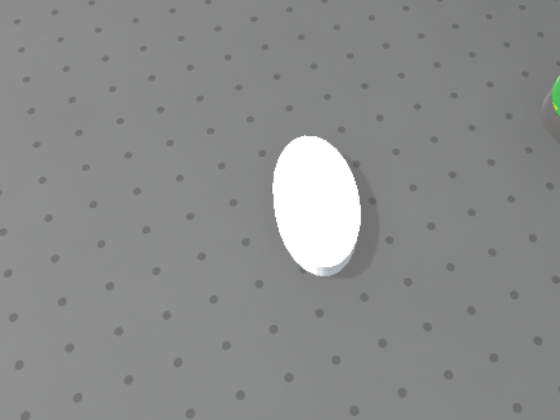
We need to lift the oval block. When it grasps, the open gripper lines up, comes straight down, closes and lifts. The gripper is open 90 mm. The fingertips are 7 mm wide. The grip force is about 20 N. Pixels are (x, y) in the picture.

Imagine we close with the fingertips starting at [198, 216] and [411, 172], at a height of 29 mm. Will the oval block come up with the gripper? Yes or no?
No
